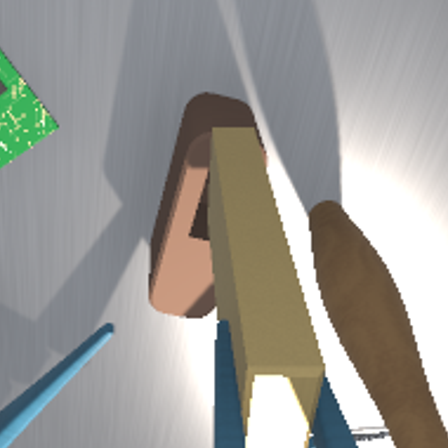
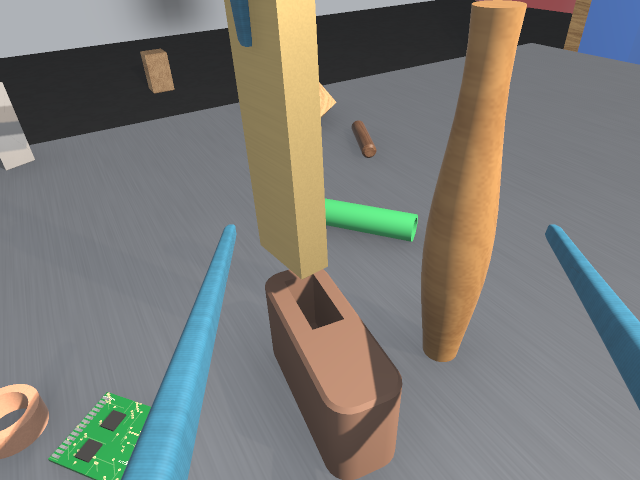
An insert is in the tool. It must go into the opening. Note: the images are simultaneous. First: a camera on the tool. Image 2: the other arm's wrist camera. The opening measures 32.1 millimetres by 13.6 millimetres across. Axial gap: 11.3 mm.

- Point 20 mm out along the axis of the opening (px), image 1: (221, 230)
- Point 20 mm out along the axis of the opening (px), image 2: (310, 260)
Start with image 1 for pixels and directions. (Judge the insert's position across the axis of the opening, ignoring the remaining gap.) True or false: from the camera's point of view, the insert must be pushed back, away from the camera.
True
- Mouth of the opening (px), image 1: (217, 202)
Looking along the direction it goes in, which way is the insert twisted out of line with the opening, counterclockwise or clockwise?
It's twisted 13° counterclockwise out of line.
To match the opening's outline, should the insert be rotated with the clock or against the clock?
with
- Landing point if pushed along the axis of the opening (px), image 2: (294, 278)
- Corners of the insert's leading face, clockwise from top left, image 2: (264, 247), (284, 238), (324, 268), (302, 279)
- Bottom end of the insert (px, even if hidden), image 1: (229, 174)
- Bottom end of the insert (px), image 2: (293, 257)
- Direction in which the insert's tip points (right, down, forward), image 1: [0.01, -0.63, 0.77]
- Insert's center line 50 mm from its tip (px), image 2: (282, 147)
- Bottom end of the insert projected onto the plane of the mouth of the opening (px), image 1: (226, 160)
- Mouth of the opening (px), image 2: (312, 299)
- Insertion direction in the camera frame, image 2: [0.03, 0.82, 0.57]
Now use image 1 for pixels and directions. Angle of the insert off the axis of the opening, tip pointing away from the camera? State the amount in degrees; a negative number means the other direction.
+1
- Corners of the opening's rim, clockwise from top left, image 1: (212, 157), (249, 165), (222, 244), (188, 236)
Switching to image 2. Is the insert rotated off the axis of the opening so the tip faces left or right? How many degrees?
Right, 1°
